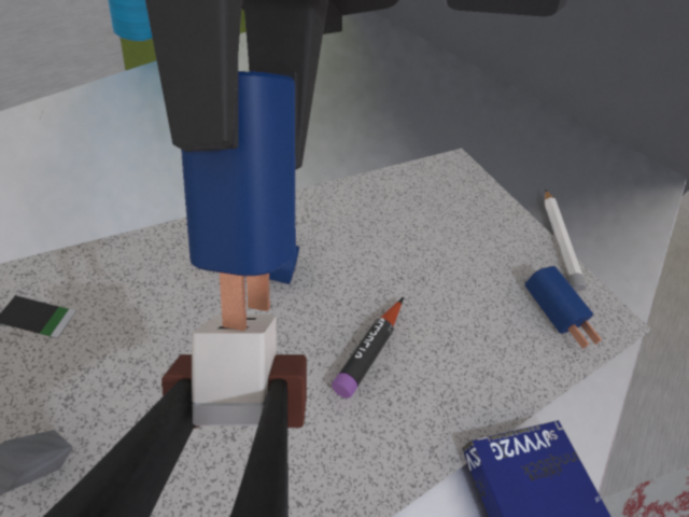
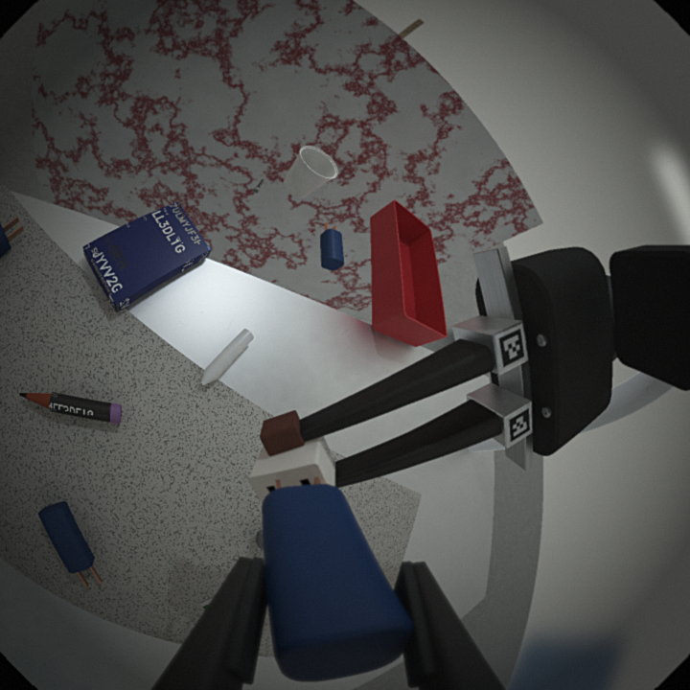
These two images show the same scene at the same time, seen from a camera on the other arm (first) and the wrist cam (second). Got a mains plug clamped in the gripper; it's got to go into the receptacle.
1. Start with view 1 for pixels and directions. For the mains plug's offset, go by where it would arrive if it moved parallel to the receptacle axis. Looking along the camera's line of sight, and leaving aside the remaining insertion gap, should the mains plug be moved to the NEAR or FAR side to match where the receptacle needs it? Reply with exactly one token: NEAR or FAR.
FAR

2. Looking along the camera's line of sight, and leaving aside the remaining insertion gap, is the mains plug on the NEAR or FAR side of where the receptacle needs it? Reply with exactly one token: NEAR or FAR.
NEAR

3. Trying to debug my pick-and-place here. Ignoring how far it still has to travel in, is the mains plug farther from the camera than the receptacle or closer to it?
Closer

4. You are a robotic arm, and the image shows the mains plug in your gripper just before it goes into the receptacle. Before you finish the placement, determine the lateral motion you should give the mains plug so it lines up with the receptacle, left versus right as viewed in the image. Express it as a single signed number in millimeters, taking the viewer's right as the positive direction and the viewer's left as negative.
-2.5 mm

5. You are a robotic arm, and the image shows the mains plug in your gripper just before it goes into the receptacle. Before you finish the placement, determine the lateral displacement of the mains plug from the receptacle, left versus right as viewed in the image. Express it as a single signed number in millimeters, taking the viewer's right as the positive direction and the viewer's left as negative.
+2.5 mm

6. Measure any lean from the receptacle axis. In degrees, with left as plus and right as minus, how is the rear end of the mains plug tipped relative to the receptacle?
+2°

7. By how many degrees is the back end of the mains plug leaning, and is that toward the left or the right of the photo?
2°, toward the left.

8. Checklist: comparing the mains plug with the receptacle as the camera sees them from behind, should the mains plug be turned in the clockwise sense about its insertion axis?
No

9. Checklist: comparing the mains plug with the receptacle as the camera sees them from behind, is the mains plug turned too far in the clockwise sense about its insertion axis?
Yes

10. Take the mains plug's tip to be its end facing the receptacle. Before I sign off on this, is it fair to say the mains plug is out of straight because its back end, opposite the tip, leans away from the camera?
No
